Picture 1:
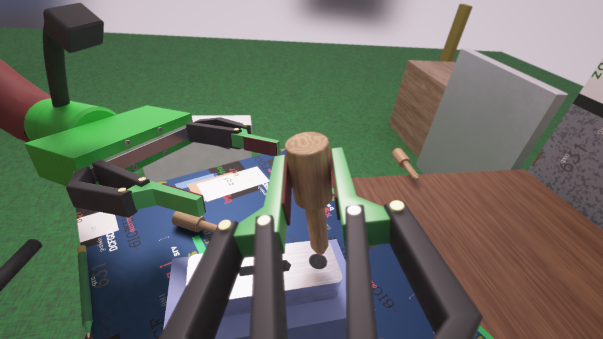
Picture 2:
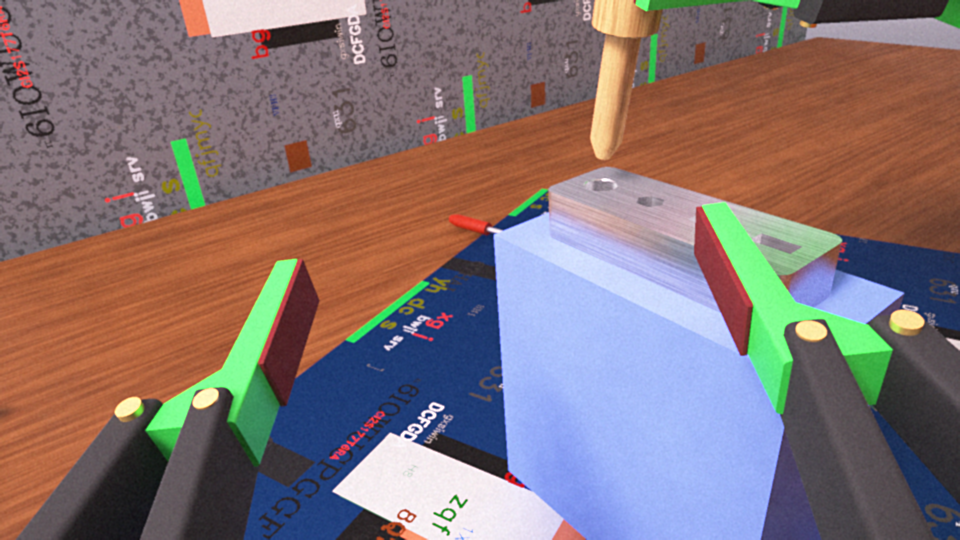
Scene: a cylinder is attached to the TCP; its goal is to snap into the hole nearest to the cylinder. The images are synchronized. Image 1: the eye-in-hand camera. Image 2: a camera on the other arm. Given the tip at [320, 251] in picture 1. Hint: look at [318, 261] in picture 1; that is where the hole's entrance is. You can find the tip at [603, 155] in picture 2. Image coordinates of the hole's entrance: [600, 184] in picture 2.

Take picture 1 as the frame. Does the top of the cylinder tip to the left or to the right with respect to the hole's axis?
left
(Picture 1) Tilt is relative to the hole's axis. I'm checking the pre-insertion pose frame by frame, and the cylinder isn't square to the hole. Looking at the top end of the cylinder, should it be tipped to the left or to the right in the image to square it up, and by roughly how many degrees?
To the right, about 12°
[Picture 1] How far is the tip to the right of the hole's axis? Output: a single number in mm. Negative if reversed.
0.2
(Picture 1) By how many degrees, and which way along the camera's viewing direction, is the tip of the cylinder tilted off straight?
3° away from the camera
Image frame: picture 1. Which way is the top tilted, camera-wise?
Toward the camera.
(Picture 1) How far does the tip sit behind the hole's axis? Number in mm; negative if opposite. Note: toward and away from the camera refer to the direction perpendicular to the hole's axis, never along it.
-0.8
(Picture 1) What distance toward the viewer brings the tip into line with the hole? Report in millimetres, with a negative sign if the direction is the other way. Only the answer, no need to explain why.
-0.8
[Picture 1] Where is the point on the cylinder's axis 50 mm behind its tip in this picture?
[312, 188]
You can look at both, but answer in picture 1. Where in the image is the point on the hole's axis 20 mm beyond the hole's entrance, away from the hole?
[322, 240]
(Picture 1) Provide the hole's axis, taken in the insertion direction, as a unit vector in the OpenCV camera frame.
[-0.10, 0.80, 0.59]
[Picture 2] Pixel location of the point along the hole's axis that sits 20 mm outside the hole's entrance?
[601, 129]
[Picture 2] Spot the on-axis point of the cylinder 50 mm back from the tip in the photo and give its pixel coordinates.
[628, 7]
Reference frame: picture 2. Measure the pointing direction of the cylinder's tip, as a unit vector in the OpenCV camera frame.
[-0.03, 0.77, 0.64]
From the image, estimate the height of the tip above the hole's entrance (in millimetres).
10.5 mm
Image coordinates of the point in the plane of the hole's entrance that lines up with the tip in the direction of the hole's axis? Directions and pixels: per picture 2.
[602, 184]
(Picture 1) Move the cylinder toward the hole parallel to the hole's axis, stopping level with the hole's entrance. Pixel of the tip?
[318, 262]
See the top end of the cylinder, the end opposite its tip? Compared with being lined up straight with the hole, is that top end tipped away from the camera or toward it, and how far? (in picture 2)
Toward the camera, 10 degrees.
